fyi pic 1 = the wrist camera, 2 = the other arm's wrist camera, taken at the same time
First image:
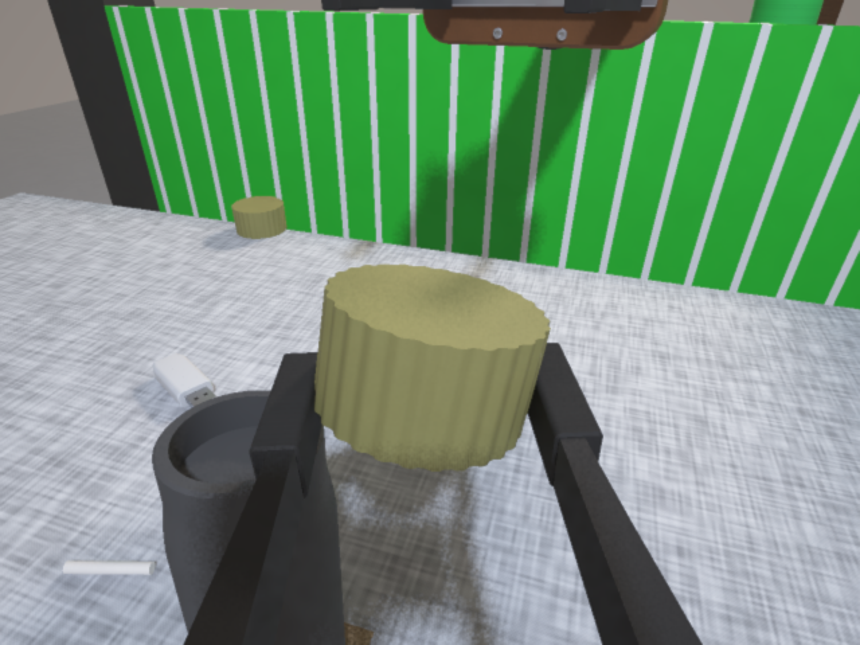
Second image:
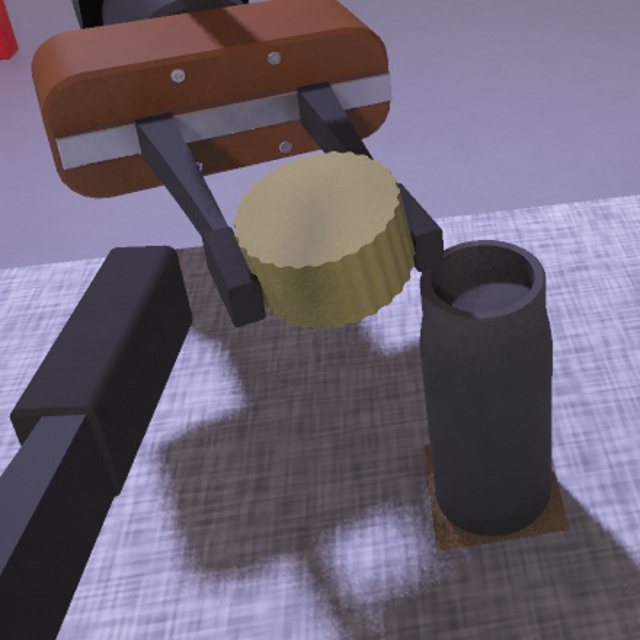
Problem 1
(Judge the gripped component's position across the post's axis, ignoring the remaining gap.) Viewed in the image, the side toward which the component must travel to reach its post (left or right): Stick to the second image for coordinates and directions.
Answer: Right
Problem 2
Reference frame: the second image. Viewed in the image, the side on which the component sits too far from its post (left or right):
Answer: Left
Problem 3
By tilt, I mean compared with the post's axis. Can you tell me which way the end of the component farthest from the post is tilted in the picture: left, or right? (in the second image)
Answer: Left
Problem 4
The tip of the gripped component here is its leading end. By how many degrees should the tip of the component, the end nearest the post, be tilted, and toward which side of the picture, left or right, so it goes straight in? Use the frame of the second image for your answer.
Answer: 6° to the left
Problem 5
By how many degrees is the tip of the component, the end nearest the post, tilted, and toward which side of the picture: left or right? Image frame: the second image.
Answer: 6° to the right
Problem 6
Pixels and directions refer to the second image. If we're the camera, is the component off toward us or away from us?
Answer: toward us
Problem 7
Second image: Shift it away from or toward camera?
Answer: Away
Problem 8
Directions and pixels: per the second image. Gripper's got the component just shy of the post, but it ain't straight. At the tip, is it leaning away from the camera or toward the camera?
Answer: Away
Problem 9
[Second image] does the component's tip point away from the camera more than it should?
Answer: yes
